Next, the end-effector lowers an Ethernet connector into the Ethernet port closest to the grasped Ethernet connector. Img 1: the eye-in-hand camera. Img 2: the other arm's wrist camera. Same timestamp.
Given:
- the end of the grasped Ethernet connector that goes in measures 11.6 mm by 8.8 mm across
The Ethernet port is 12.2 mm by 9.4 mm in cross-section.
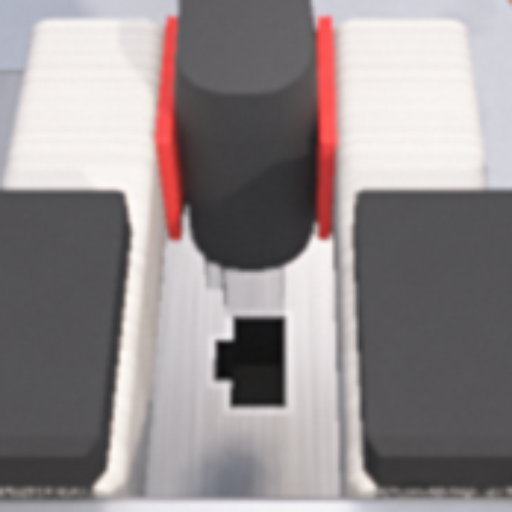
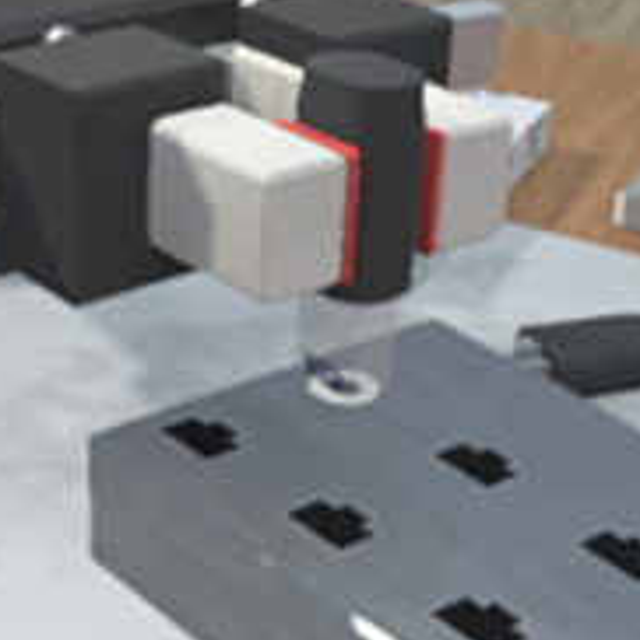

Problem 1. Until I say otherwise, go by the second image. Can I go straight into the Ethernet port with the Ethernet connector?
Yes. It's lined up and straight, so guide it straight in.
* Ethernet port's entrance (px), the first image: (259,360)
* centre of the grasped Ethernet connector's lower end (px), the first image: (256,270)
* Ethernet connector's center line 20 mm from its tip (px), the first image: (251,174)
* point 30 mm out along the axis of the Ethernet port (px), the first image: (254,241)
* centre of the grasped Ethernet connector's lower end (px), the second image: (341,380)
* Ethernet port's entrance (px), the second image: (329,524)
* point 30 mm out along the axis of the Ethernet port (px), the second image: (344,336)
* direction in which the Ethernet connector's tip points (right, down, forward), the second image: [-0.02, 0.78, 0.62]
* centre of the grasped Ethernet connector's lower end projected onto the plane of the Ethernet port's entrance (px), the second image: (329,524)
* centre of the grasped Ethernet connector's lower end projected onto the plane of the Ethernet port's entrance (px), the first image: (259,360)
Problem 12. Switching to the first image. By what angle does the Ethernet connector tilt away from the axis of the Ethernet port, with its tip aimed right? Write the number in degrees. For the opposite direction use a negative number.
0
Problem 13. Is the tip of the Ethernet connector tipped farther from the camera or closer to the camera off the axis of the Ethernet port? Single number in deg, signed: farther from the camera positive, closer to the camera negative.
0
